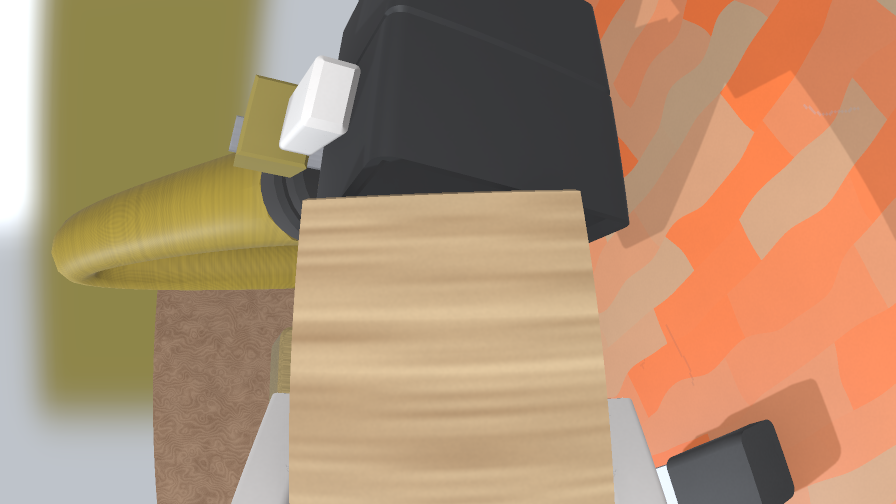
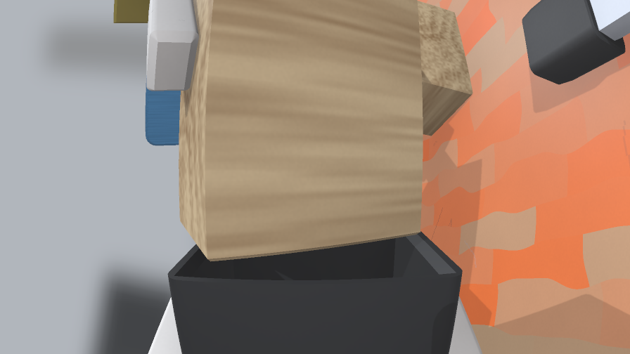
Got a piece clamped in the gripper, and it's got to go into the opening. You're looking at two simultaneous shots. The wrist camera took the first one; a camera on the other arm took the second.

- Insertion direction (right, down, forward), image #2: [0.01, 0.99, 0.12]
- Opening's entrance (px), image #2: [314, 242]
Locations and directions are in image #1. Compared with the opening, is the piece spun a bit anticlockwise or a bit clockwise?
anticlockwise
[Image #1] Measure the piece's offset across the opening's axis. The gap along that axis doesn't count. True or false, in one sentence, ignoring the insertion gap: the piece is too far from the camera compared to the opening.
False, it is not too far from the camera.
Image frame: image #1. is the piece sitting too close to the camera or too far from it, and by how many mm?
too close to the camera, 4.2 mm
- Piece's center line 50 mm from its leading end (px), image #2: [293, 35]
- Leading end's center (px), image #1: [443, 236]
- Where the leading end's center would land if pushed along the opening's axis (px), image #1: [443, 224]
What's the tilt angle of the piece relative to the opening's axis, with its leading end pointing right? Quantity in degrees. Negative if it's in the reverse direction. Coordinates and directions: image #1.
-3
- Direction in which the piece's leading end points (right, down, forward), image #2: [-0.01, 1.00, 0.04]
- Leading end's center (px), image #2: [290, 230]
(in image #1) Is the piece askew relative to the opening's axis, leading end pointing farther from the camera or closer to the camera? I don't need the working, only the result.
Farther
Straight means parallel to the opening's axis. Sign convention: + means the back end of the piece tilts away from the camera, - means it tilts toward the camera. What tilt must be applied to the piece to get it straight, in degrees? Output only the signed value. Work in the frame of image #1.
+4
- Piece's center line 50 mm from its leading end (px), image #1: [451, 478]
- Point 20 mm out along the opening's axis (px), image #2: [314, 162]
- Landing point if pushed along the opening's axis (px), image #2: [290, 240]
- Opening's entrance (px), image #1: [463, 231]
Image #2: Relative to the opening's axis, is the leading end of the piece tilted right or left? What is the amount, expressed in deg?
Left, 1°
